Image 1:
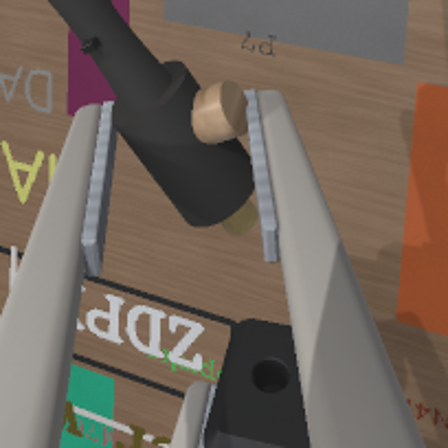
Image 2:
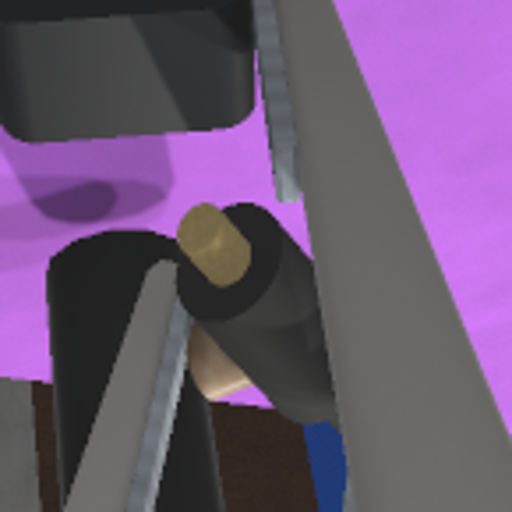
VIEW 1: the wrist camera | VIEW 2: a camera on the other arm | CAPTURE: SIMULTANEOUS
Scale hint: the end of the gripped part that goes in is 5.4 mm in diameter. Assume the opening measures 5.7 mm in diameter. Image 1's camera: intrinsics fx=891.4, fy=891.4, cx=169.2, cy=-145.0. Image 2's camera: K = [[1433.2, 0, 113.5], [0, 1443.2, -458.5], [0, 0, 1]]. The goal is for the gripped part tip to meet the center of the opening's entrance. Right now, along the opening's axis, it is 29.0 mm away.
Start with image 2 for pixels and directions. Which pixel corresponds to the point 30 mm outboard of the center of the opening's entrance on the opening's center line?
(173, 250)
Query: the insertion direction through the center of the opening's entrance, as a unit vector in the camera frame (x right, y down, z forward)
[-0.08, -0.88, -0.46]
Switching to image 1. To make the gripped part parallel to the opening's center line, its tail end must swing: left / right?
Right
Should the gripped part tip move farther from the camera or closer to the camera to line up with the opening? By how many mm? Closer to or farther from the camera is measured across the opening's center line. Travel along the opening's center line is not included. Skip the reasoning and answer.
2 mm closer
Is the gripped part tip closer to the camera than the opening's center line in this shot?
No
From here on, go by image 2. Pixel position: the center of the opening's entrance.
(154, 34)
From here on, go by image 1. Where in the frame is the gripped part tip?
(242, 221)
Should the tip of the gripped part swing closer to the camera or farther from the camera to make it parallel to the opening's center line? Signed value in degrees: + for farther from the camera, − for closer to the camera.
7
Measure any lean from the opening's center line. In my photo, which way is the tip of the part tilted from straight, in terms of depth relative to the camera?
Toward the camera
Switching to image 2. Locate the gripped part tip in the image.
(198, 226)
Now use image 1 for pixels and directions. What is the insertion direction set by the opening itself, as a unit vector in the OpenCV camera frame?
[0.10, 0.92, 0.38]
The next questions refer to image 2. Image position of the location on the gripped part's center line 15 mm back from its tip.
(271, 309)
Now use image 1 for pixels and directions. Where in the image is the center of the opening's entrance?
(270, 374)
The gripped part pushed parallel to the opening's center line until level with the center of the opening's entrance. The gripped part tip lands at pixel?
(256, 361)
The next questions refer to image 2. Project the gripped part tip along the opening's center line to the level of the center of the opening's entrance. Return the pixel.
(182, 18)
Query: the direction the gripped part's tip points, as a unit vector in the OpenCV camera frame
[-0.54, -0.76, -0.37]
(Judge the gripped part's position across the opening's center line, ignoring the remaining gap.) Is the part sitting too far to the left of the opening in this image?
No
